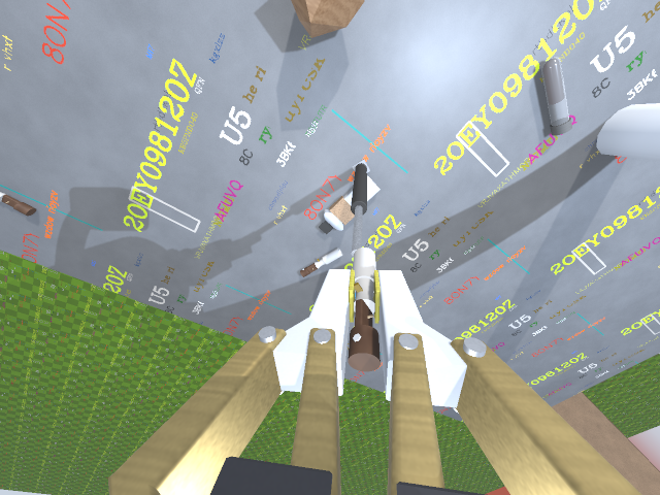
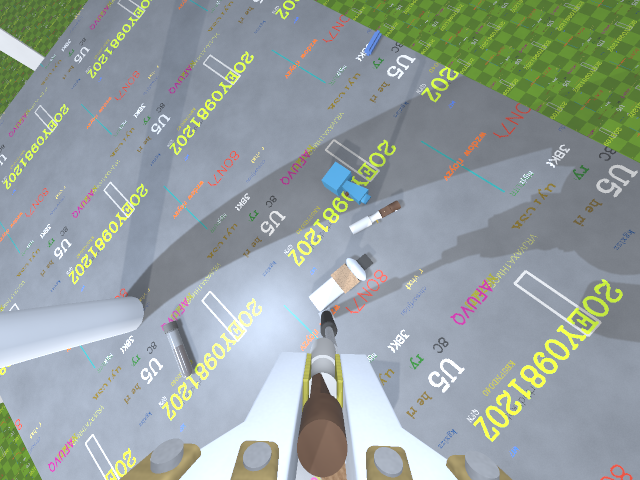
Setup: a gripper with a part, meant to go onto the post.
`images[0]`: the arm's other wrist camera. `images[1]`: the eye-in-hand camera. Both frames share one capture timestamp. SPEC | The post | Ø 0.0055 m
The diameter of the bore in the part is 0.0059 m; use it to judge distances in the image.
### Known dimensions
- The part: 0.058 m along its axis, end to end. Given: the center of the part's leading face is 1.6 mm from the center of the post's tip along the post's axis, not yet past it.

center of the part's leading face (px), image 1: [364, 256]
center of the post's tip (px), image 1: [356, 253]
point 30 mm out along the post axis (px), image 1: [354, 296]
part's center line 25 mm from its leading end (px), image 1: [364, 288]
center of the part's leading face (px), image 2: [323, 350]
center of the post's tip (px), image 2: [332, 350]
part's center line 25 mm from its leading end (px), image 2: [322, 374]
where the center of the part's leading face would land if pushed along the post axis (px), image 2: [323, 349]
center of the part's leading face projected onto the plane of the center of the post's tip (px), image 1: [364, 254]

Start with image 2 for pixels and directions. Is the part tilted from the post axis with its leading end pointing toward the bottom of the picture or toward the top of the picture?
up

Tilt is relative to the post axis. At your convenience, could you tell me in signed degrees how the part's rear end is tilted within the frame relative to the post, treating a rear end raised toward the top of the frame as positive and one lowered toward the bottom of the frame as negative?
-4°

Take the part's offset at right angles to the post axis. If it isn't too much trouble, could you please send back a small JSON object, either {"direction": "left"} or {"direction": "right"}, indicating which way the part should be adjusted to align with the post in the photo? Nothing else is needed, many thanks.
{"direction": "right"}

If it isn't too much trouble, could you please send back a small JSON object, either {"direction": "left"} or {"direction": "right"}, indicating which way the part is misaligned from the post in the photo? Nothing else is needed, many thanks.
{"direction": "left"}

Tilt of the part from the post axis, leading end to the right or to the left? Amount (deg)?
0 degrees

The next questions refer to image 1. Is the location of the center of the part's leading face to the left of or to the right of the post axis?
right

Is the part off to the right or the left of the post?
It's off to the right.

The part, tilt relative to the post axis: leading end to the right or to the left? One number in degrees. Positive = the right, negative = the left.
0
